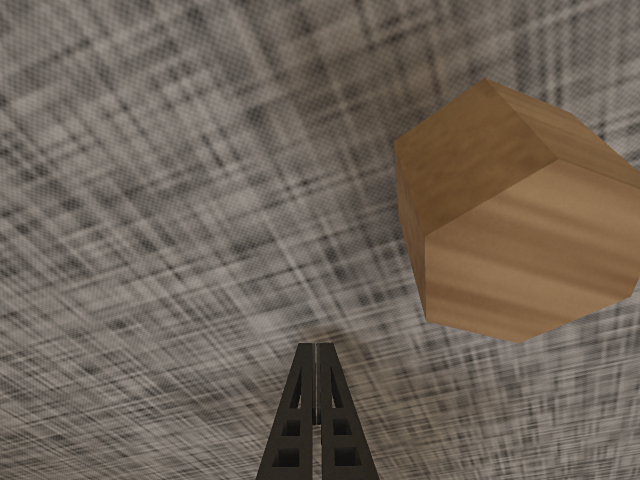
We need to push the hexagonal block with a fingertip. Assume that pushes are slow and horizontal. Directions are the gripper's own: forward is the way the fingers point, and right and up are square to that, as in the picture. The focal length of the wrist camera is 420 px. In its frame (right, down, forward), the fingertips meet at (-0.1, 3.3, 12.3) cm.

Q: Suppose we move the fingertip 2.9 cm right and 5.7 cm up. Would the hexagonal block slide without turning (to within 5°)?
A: No

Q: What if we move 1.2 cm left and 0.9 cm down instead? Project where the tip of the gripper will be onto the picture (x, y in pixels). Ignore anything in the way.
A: (277, 371)

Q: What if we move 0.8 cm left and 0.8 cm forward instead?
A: (289, 329)
